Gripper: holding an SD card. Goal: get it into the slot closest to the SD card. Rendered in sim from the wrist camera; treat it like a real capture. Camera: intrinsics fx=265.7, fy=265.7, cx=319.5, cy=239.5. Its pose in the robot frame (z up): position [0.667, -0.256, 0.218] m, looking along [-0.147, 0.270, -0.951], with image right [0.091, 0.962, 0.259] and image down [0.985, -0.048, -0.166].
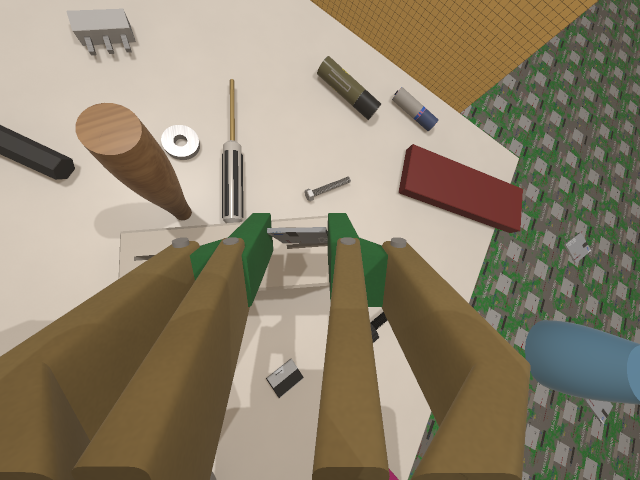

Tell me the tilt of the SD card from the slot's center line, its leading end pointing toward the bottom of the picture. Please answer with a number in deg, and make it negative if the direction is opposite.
0

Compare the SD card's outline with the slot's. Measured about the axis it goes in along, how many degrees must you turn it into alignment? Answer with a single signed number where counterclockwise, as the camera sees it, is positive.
+4 degrees

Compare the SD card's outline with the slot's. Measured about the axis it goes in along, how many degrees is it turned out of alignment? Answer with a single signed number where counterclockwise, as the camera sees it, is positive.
-4 degrees

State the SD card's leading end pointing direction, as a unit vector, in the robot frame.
[0.01, 0.33, -0.94]

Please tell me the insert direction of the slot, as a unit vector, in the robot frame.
[0.00, 0.27, -0.96]

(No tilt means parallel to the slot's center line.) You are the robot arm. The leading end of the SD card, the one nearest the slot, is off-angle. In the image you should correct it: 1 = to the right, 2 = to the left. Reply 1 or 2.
2

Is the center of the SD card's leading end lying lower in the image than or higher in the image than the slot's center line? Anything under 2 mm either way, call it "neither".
neither

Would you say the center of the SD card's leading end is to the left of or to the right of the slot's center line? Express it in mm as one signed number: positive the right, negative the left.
0.1
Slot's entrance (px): (307, 245)
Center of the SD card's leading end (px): (306, 241)
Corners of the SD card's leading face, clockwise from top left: (283, 239), (329, 239), (329, 243), (283, 243)
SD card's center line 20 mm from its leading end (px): (300, 234)
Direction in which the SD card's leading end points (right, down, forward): [0.07, 0.15, 0.99]
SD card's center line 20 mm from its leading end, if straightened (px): (303, 234)
